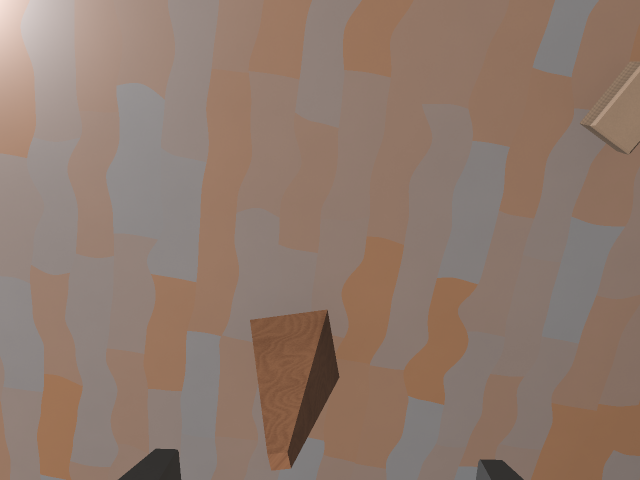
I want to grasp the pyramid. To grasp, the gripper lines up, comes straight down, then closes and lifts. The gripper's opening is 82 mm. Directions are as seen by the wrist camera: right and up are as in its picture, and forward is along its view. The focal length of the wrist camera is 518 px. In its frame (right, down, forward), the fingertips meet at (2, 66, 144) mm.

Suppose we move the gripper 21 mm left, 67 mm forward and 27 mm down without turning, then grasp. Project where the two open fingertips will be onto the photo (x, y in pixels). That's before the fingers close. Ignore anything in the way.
(172, 466) and (373, 472)

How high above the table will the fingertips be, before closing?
87 mm

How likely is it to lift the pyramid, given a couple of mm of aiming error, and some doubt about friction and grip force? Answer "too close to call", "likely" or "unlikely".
too close to call

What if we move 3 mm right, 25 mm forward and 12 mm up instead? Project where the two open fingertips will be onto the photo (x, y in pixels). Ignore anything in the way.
(211, 400) and (462, 407)

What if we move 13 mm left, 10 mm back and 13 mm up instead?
(122, 438) and (438, 449)

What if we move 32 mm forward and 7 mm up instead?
(205, 410) and (447, 418)
